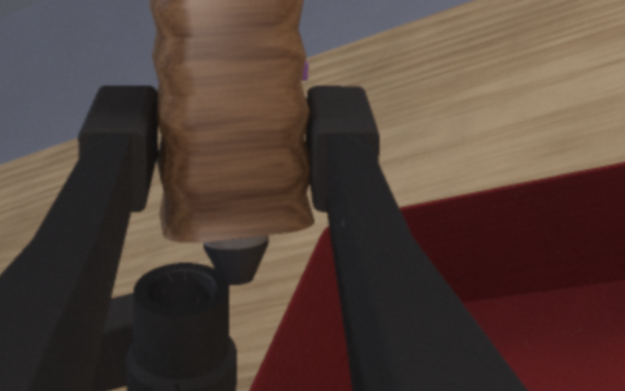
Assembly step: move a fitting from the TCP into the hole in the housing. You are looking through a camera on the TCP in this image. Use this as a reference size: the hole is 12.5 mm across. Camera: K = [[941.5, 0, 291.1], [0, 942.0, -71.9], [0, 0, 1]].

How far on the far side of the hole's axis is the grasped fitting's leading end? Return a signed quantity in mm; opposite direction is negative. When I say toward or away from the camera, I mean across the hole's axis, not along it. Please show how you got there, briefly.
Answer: Leading end at (237, 279), hole at (181, 288)
Gap along the axis ≈ 5.7 mm
Pushed straight in, it lands at (237, 308)
Its miss has a component of 21.9 px nearer to the camera
Scale that way ≈ 3.12 px/mm
Offset = 21.9 / 3.12 = 7.0 mm
So: -7.0

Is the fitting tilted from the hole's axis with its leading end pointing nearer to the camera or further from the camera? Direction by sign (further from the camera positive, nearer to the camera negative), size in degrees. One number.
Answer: -13

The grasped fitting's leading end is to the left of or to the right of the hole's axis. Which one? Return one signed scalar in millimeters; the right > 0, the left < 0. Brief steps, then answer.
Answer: Leading end at (237, 279), hole at (181, 288)
Gap along the axis ≈ 5.7 mm
Pushed straight in, it lands at (237, 308)
Its miss has a component of 56.0 px to the right
Scale that way ≈ 5.43 px/mm
Offset = 56.0 / 5.43 = 10.3 mm
So: 10.3

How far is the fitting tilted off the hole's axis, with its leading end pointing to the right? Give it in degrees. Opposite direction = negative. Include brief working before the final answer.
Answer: Leading end at (237, 279)
30 mm back along its center line: (229, 113)
If it were straight, that would be at (239, 123)
The difference has a component of 8.5 px to the left
At about 5.63 px/mm, that's 8.5 / 5.63 = 1.5 mm
Its rear end leans asin(1.5 / 30) = 3° that way, so its leading end points to the right
So: 3
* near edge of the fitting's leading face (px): (238, 285)
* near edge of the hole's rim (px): (180, 307)
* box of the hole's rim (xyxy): [148, 270, 214, 307]
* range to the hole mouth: 19.1 cm
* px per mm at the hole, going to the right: 5.4
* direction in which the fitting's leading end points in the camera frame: [0.05, 1.00, -0.02]
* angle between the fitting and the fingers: 102°
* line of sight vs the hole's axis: 58°
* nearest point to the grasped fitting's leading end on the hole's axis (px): (181, 260)
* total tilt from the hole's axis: 13°
